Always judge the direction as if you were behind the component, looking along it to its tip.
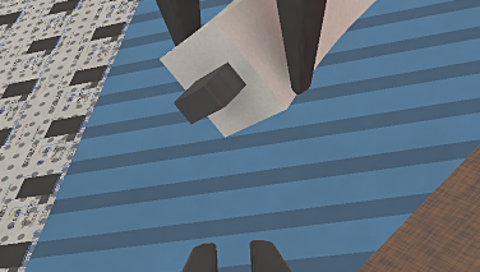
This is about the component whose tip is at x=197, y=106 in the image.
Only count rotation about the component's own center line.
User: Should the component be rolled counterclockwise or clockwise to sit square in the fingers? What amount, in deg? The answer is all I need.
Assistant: Counterclockwise, 27 degrees

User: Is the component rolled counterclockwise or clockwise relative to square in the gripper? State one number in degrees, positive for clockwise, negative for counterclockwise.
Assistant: 27
